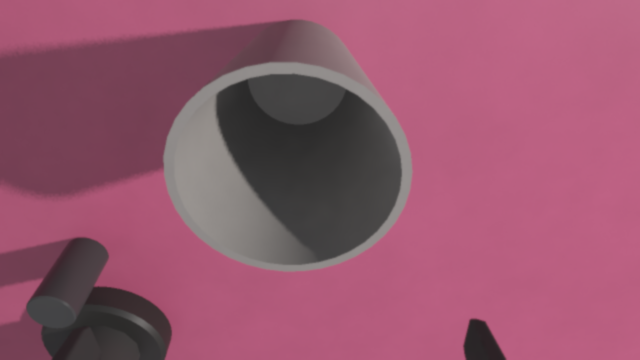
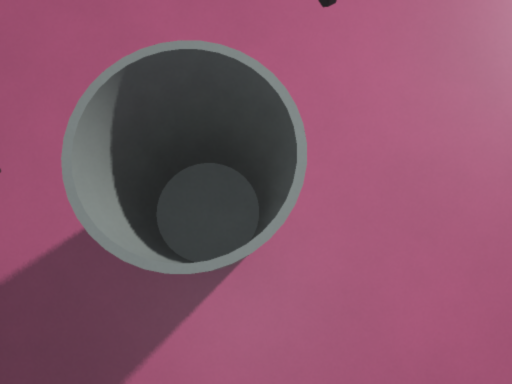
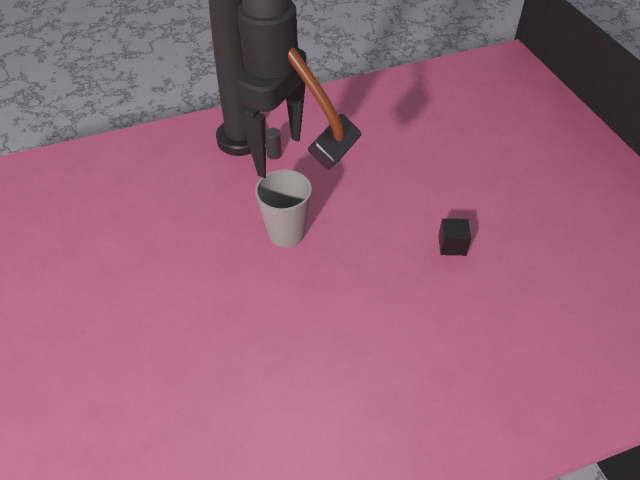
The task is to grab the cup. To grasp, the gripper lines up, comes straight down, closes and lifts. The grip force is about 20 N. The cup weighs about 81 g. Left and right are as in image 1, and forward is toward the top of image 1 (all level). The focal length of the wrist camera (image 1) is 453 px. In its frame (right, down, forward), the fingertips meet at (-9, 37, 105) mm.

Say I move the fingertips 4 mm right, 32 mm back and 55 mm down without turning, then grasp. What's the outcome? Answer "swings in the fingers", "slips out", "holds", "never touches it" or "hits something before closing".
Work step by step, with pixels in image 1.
Open fingertips: (190, 272) and (421, 267)
Their height above the table: 111 mm
Way in: clear.
Between the pads: nothing. They close 8 mm short of it.
Answer: never touches it

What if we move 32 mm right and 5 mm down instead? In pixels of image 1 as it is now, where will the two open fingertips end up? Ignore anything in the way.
(236, 320) and (590, 313)
